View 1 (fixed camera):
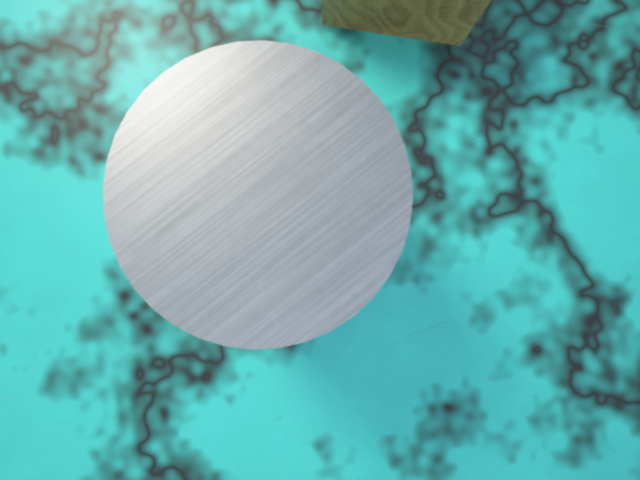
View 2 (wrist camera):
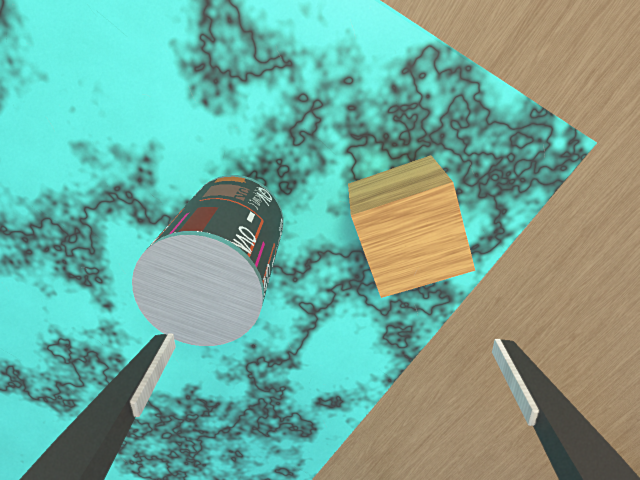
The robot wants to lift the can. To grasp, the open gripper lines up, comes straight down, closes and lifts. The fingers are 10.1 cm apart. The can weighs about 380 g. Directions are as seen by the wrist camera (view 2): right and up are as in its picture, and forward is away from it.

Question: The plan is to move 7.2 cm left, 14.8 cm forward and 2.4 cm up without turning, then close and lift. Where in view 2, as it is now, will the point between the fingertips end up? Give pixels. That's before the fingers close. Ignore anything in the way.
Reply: [217, 253]

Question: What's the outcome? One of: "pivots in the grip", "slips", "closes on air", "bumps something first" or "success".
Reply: success

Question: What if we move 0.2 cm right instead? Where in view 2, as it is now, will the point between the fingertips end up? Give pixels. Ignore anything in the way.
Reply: [337, 342]

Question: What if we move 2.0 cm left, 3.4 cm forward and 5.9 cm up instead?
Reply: [280, 174]
